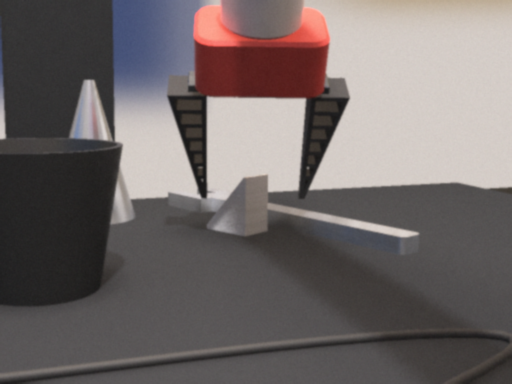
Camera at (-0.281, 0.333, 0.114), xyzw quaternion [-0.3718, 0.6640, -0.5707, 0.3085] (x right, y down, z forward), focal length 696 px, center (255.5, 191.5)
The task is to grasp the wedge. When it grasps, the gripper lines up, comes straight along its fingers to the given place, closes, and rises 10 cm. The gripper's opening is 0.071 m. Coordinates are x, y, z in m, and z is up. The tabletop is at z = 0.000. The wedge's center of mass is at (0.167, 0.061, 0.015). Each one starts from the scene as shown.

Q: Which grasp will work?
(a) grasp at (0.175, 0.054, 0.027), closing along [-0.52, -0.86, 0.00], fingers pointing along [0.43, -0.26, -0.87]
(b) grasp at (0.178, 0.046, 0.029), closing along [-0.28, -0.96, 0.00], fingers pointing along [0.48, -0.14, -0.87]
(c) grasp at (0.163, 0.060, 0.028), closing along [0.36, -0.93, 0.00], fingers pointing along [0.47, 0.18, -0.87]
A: (c)

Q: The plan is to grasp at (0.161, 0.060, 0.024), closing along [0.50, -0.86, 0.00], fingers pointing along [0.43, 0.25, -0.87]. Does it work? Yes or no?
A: Yes

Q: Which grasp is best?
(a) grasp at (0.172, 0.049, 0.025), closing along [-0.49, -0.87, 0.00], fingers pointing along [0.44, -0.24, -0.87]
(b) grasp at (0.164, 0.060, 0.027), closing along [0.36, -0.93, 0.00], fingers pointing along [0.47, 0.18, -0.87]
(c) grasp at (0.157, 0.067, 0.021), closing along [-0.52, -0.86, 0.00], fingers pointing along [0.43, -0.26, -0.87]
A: (b)

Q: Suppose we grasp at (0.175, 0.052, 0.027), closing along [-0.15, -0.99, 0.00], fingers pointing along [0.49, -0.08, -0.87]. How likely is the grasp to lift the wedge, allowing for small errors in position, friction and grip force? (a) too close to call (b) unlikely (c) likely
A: b

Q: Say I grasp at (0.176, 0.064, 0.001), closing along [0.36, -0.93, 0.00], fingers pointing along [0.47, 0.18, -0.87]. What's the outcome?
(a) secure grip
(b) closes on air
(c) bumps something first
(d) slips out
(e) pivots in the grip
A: c
